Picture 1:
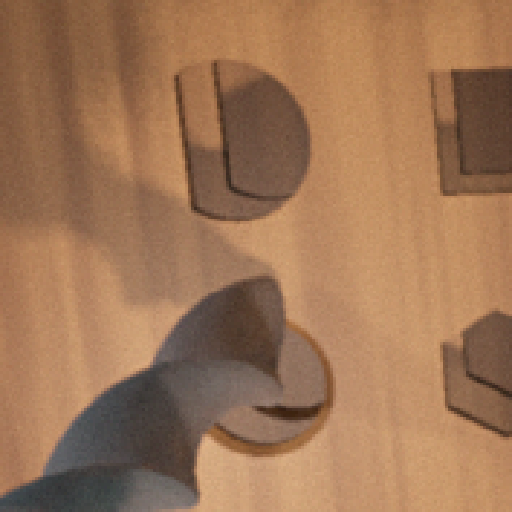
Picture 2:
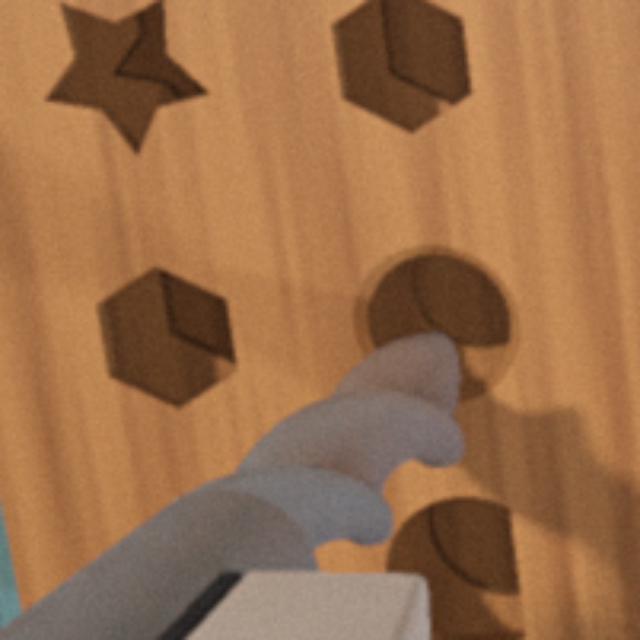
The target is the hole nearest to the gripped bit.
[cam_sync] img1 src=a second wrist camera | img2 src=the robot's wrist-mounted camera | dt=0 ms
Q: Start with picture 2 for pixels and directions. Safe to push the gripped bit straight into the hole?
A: Not yet. Tilt the gripped bit's back end 3° left and 5° toward the bottom of the picture, pivoting on its leading end. Shift the gripped bit 0.9 mm right and 5.8 mm toward the top of the picture. Then slide it straight in.
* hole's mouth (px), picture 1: x=258, y=385
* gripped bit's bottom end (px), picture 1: x=257, y=331
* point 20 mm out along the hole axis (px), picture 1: x=214, y=430
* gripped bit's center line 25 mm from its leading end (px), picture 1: x=187, y=407
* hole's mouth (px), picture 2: x=437, y=325
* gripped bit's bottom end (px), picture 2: x=427, y=395
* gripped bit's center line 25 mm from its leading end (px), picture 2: x=367, y=450
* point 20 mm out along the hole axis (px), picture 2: x=381, y=381
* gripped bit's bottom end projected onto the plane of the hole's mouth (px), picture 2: x=433, y=388
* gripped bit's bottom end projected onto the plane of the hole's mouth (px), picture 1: x=262, y=327
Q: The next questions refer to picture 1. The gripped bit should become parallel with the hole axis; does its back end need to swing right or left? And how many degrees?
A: right, 3°
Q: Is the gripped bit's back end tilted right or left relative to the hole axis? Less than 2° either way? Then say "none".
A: left
